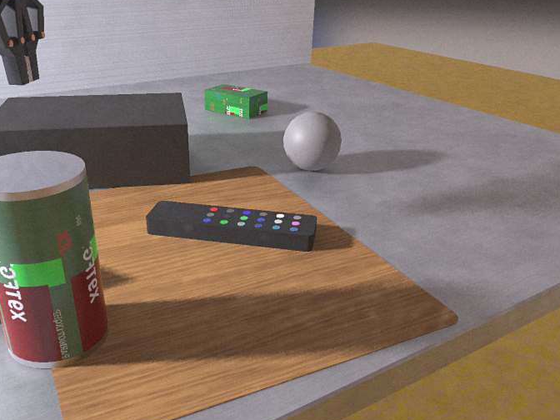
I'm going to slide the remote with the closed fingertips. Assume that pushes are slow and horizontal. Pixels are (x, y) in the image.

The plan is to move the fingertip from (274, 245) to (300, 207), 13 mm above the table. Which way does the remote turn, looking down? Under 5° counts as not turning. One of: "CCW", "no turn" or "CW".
CCW
